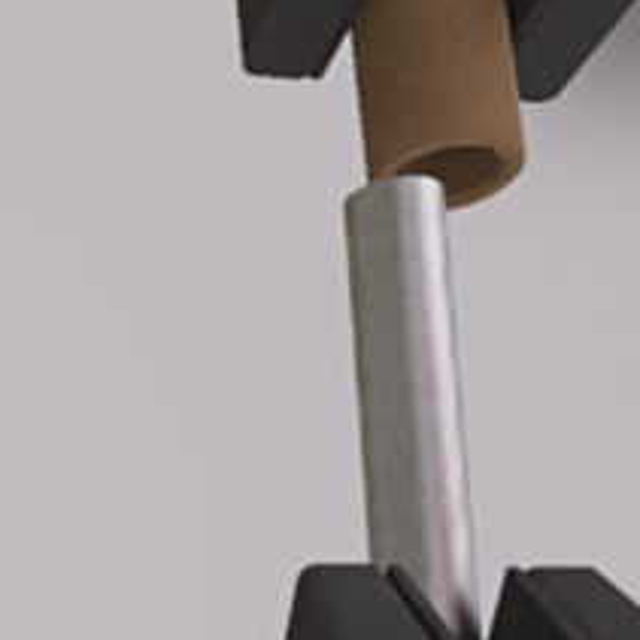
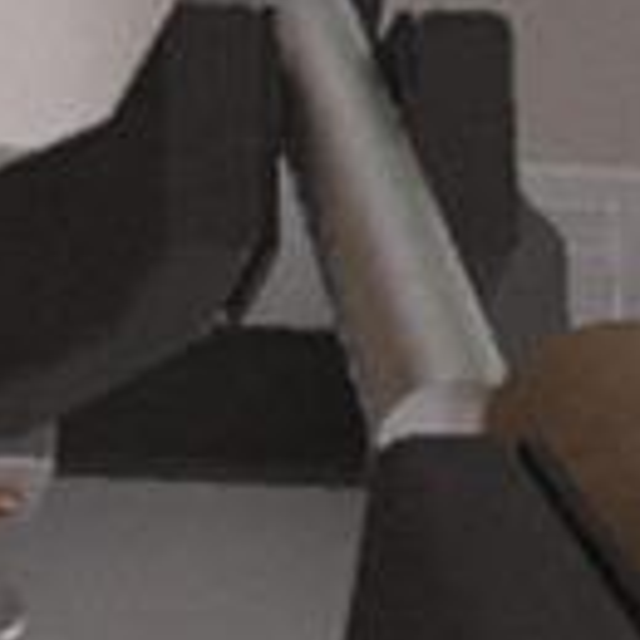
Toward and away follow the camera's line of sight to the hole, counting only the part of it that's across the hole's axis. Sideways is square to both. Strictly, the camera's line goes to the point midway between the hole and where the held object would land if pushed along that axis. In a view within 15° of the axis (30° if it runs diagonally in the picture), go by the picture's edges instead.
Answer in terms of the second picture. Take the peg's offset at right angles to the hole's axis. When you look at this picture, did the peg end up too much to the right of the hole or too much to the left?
left
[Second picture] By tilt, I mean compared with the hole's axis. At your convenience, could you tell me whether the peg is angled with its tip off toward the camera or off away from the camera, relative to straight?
Away
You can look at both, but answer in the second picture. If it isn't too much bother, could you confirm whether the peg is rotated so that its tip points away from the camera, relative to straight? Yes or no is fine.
Yes
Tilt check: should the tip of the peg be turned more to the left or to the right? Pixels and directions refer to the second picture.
right
